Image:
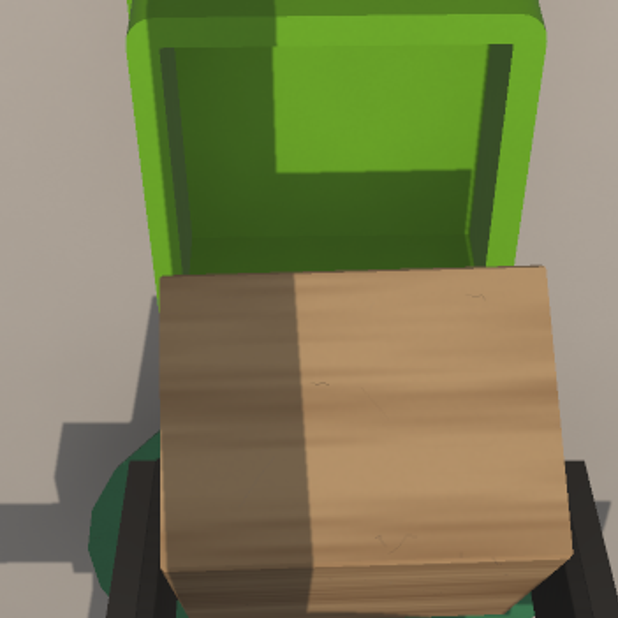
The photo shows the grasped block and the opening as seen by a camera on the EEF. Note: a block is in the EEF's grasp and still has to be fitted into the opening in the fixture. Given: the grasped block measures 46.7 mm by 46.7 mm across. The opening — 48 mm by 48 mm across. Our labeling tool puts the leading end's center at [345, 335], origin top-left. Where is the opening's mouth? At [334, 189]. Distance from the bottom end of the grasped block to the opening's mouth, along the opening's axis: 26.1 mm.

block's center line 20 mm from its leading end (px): [351, 476]
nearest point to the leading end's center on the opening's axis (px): [339, 307]
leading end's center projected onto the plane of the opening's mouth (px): [340, 217]

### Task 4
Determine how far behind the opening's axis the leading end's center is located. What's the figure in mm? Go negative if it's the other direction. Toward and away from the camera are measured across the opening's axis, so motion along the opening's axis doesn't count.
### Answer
+5

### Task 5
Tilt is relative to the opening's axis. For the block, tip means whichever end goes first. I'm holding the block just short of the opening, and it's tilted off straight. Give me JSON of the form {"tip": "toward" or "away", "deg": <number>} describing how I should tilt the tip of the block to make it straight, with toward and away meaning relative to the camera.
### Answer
{"tip": "away", "deg": 26}

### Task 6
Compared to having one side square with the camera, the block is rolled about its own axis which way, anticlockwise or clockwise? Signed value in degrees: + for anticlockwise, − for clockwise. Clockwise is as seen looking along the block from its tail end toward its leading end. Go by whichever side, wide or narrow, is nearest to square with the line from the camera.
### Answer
-3

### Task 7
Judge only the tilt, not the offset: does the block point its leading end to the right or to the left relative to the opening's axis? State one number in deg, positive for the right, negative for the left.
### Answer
0

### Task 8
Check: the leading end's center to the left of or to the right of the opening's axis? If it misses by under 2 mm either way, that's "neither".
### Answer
neither

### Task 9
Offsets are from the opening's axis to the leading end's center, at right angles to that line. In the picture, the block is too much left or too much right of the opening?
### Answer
Too much right

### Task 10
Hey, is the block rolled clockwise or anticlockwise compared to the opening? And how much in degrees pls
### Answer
clockwise, 1 degree

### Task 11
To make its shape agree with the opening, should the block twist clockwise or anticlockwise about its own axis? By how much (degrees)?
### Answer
anticlockwise, 1 degree
